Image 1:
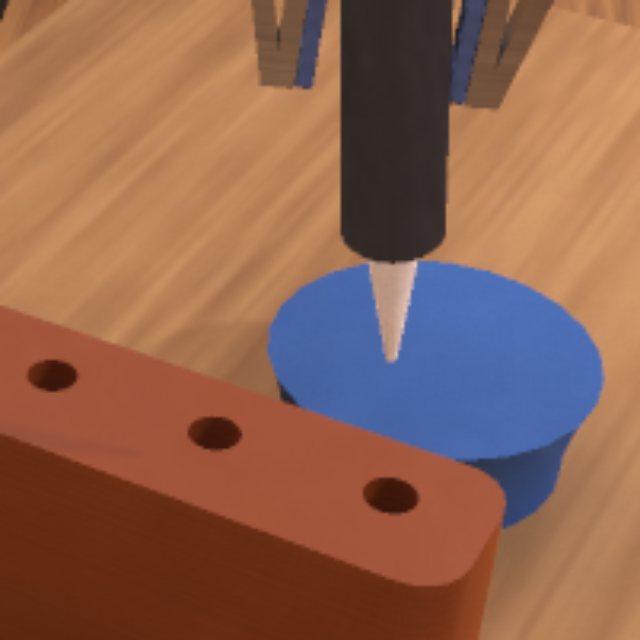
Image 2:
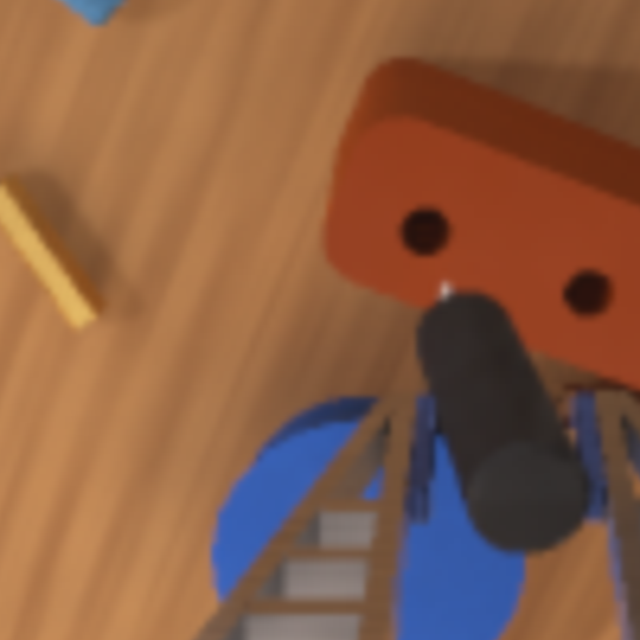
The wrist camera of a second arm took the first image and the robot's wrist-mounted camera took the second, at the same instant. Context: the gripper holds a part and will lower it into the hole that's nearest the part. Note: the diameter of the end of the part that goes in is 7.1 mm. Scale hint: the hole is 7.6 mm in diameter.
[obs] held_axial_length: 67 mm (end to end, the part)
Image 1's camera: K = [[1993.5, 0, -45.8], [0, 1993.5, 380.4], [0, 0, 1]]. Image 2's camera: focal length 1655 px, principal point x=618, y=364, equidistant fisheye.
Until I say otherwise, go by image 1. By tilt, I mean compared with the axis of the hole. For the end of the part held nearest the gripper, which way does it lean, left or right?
left
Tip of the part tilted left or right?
Right
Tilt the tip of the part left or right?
Left
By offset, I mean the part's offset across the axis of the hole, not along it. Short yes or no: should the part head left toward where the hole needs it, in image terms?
No
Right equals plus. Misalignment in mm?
-2.6 mm
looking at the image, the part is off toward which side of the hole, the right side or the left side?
the left side
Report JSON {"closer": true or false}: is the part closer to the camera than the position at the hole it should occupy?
{"closer": false}
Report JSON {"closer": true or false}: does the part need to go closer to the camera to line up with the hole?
{"closer": true}
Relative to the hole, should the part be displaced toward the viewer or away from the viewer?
Toward the viewer
